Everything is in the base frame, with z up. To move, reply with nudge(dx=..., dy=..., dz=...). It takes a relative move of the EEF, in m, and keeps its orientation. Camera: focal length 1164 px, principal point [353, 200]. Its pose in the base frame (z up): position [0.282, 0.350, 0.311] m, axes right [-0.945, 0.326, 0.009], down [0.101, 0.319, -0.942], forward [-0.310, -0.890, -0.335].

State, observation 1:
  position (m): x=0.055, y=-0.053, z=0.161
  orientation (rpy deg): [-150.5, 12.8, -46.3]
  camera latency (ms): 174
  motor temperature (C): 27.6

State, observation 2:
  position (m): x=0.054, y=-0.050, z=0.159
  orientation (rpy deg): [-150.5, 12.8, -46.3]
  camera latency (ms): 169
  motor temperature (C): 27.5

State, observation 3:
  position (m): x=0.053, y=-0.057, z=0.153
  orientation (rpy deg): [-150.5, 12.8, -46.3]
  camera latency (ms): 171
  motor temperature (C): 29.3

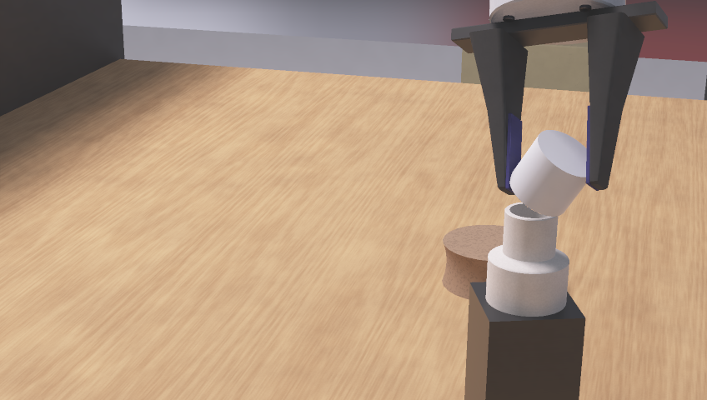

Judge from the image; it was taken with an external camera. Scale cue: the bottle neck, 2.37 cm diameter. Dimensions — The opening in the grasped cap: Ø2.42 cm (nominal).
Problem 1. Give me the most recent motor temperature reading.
29.3 C
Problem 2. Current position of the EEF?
x=0.053, y=-0.057, z=0.153
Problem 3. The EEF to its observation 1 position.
nudge(dx=0.002, dy=0.004, dz=0.008)
